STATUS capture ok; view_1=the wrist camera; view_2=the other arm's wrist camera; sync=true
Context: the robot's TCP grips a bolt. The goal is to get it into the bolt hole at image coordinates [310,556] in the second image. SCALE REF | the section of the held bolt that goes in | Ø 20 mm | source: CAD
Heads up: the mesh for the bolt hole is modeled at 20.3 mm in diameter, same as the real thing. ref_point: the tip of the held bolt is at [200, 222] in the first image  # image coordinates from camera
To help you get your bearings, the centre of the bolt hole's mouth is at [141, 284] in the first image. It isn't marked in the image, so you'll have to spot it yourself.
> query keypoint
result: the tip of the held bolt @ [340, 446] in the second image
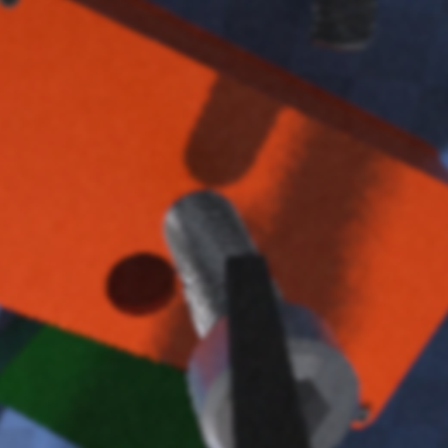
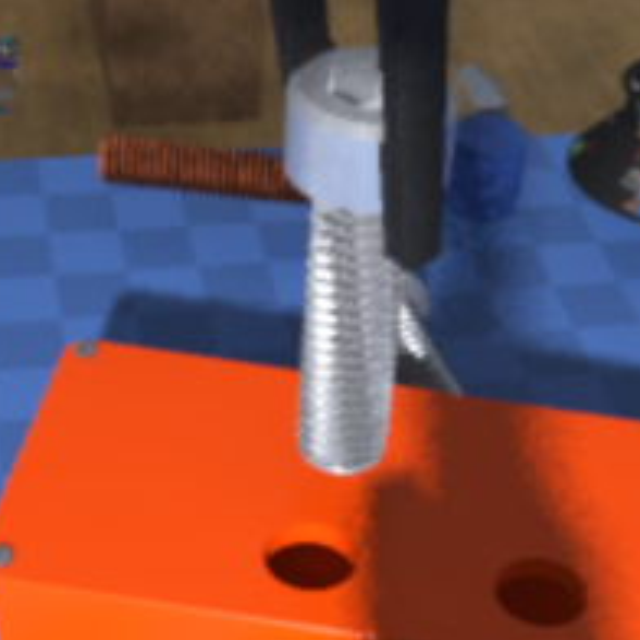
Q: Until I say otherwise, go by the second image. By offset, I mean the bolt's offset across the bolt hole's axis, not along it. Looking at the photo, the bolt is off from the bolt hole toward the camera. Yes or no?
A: No
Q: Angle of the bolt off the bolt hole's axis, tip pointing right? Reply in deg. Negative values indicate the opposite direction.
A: 0.0
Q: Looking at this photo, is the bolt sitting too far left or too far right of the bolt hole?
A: It's sitting too far right.
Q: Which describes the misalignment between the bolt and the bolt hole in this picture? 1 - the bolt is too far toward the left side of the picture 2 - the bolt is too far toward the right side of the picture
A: 2
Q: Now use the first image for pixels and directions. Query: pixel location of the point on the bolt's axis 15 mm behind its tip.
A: [211, 248]
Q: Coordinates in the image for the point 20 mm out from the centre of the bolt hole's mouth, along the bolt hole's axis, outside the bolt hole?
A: [152, 322]
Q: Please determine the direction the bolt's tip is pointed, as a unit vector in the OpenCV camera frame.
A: [-0.22, -0.46, 0.86]
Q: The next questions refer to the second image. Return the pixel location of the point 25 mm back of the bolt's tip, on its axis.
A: [349, 354]
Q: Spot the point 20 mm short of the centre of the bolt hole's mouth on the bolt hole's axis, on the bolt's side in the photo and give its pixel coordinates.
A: [315, 486]
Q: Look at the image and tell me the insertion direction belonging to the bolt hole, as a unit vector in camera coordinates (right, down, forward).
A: [-0.08, 0.65, 0.76]
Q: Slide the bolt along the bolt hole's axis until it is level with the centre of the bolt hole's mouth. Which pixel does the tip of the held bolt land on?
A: [337, 476]
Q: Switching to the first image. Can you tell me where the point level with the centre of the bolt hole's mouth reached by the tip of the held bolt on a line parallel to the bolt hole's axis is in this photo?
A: [193, 207]
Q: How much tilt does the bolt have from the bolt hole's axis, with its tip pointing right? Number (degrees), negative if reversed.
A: 0.0
